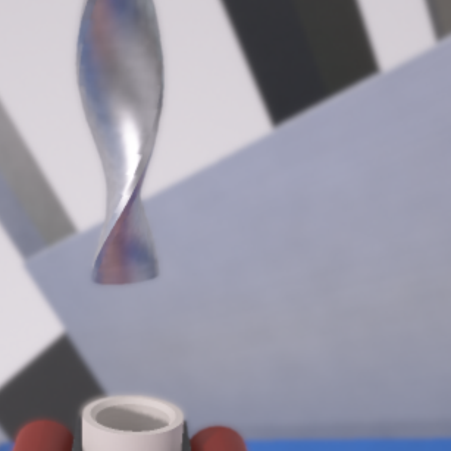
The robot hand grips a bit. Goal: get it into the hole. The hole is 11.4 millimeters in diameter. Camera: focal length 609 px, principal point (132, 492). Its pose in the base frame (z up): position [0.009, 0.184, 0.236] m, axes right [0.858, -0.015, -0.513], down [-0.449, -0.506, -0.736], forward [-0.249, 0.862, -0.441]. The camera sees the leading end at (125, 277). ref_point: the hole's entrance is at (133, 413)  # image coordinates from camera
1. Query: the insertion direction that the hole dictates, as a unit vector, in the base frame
[-0.54, 0.00, -0.84]

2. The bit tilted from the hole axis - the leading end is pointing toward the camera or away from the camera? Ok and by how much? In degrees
Away, 15°

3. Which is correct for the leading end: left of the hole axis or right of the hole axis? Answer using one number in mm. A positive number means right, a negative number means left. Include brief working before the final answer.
Leading end at (125, 277), hole at (133, 413)
Gap along the axis ≈ 19.9 mm
Pushed straight in, it lands at (122, 414)
Its miss has a component of 11.0 px left
Scale that way ≈ 6.62 px/mm
Offset = 11.0 / 6.62 = 1.7 mm
Answer: -1.7

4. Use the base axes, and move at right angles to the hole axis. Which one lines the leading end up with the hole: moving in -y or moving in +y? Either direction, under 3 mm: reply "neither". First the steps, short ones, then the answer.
Move right ≈ 1.7 mm, along [0.84, -0.02, -0.54]
Move away from the camera ≈ 0.3 mm, along [0.02, 1.00, -0.01]
y: 1.7 × -0.02 + 0.3 × 1.0 = 0.3 mm
Answer: neither

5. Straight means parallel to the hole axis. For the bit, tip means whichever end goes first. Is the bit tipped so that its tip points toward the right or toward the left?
Its tip points toward the right.

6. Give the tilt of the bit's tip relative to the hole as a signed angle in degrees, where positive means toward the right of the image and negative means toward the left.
+3°

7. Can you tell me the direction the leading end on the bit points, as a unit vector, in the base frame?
[-0.48, 0.25, -0.84]

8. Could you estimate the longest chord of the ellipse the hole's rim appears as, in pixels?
75 px

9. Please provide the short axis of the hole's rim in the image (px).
30 px

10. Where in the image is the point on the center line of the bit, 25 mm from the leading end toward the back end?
(119, 50)

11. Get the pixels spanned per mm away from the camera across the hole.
2.6

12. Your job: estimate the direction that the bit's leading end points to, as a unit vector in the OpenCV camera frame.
[0.02, 0.71, 0.71]

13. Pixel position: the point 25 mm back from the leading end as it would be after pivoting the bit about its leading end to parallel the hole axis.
(131, 48)
